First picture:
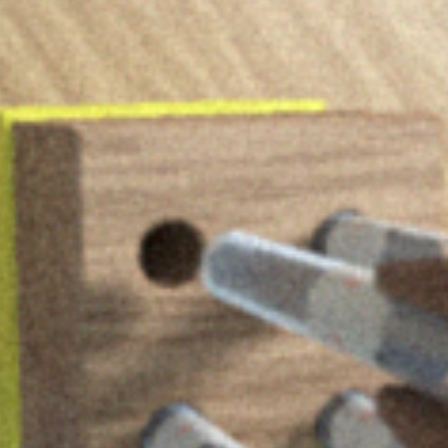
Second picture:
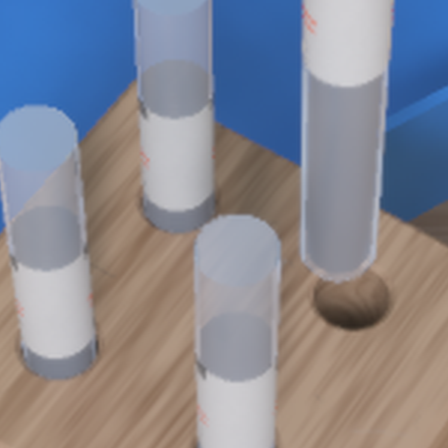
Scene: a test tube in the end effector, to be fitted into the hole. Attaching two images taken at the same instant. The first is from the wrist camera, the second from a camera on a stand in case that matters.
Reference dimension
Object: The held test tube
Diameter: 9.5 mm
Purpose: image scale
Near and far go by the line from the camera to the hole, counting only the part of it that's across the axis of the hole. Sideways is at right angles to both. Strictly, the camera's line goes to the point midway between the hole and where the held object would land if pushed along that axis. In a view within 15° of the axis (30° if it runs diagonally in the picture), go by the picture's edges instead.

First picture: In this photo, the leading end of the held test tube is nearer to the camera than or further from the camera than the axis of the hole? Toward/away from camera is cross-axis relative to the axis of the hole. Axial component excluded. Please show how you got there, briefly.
The first picture: leading end at (231, 265), hole at (171, 255)
The second picture: leading end at (337, 252), hole at (351, 293)
Let g be the gap along the axis, d the offset away from the first picture's camera, and s the offset downward in the first picture
s ≈ -1.7 mm
In the first picture it looks 8.2 mm out along the axis: 0.28 g + 0.96 d + 0.01 s = 8.2
In the second picture it looks 4.9 mm out along the axis: 0.54 g - 0.53 d + 0.65 s = 4.9
Solving: g = 15.2 mm, d = 4.1 mm
So: further
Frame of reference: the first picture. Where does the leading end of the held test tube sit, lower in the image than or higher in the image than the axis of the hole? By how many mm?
higher, 1.7 mm
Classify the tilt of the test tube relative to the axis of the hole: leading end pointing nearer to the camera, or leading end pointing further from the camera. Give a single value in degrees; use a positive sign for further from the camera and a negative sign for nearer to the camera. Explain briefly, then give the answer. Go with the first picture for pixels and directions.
If it were straight, the test tube would be seen about 19° from end-on
It's seen about 20° from end-on
Its back end leans 20 - 19 = 1° further from the camera, so its leading end points nearer to the camera
So: -1
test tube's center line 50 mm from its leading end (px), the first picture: (381, 321)
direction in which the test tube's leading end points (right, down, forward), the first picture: [-0.23, -0.01, 0.97]
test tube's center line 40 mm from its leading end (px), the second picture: (346, 52)
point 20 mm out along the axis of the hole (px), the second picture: (359, 206)
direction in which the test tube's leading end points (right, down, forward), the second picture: [0.06, 0.57, 0.82]
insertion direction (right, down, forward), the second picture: [0.04, 0.58, 0.81]
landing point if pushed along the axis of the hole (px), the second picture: (333, 317)
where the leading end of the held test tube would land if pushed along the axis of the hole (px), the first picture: (200, 254)
